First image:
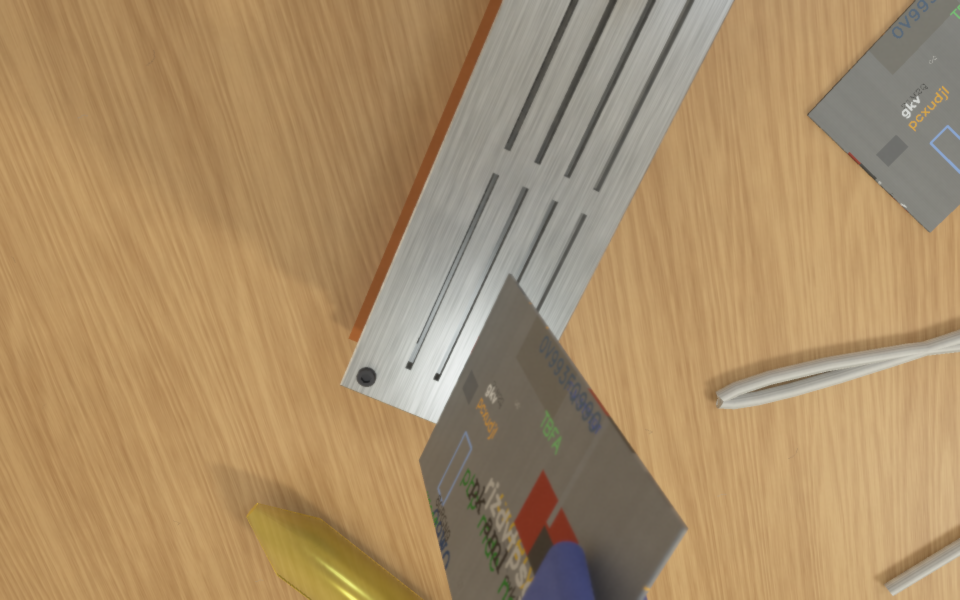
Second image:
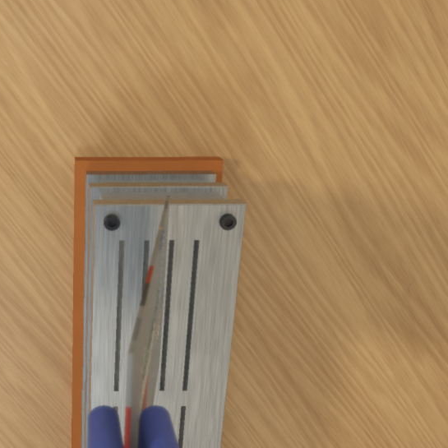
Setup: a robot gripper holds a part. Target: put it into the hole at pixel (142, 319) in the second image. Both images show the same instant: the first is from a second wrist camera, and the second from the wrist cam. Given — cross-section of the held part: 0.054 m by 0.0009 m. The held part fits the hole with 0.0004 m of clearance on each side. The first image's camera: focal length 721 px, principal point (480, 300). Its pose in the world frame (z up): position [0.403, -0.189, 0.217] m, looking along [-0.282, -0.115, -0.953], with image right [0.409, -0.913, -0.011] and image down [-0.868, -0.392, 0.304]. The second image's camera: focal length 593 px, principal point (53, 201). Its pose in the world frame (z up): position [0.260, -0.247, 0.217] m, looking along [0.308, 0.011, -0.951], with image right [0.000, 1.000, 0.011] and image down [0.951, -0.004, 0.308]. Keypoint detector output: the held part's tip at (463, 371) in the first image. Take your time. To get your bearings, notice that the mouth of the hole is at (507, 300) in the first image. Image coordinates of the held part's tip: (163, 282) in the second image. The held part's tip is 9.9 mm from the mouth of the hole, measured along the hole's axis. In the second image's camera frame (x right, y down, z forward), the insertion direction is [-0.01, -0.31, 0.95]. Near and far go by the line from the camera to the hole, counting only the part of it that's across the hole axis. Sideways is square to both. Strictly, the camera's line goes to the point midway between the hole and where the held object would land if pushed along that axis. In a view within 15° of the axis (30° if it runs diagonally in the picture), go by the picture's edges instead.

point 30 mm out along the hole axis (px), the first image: (510, 344)
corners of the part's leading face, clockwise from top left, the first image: (506, 278), (509, 279), (423, 456), (420, 455)
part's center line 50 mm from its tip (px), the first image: (518, 507)
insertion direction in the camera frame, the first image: [0.01, -0.30, 0.95]
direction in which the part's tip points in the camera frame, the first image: [-0.22, -0.41, 0.89]
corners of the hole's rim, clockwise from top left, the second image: (144, 242), (149, 242), (141, 389), (136, 389)
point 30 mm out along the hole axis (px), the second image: (159, 373)
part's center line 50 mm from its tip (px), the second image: (146, 375)
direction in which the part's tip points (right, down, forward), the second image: [0.25, -0.29, 0.93]
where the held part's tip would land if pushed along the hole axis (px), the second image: (157, 268)
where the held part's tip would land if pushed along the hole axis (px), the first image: (464, 355)
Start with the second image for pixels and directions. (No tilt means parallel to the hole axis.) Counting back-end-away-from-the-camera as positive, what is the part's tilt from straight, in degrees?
-6 degrees
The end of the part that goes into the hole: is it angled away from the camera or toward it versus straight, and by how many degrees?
Away from the camera, 6°
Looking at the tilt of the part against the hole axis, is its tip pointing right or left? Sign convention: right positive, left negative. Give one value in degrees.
14
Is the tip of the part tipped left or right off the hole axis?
right
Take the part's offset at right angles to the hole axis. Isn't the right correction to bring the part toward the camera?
No
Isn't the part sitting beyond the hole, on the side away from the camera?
No
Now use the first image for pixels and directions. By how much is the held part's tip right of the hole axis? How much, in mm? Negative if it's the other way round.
-11
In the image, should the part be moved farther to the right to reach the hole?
Yes
